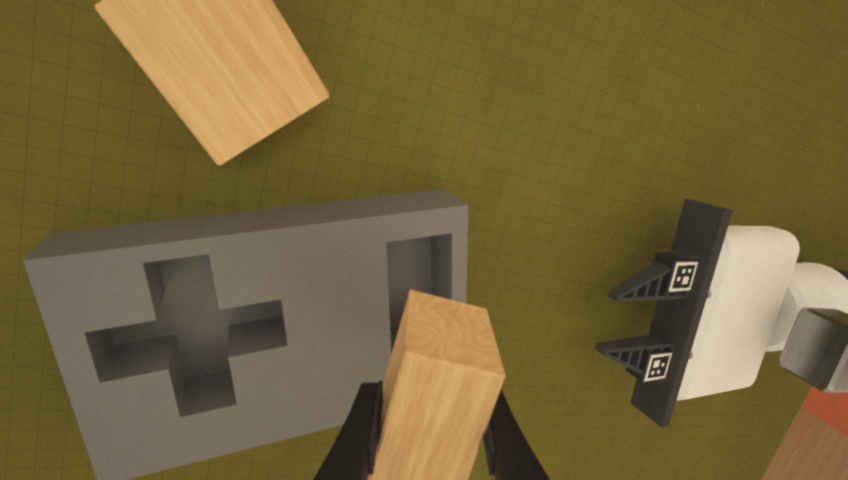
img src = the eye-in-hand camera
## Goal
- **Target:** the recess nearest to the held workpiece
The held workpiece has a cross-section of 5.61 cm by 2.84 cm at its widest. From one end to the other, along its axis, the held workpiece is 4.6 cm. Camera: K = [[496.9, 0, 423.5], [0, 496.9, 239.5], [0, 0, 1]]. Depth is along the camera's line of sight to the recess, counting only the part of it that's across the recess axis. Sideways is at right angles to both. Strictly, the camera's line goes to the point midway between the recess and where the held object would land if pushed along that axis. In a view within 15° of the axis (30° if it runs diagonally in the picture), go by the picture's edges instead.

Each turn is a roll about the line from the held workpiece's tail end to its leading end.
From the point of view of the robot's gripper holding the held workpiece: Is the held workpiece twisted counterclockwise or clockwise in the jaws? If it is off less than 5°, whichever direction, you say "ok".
clockwise
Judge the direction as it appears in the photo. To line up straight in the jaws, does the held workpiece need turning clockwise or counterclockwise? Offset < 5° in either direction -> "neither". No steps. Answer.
counterclockwise
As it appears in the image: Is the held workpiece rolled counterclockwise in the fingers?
no
